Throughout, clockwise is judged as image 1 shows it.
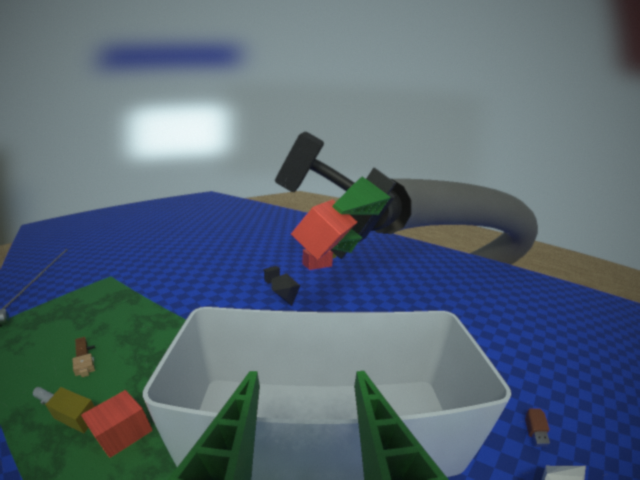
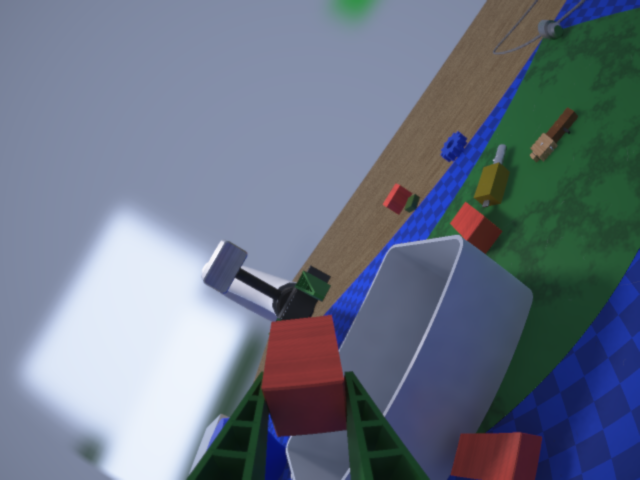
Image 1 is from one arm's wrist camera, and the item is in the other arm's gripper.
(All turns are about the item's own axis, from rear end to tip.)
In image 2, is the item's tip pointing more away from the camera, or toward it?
Away
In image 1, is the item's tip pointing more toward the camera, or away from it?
Toward
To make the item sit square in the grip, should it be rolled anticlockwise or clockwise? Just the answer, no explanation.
Anticlockwise
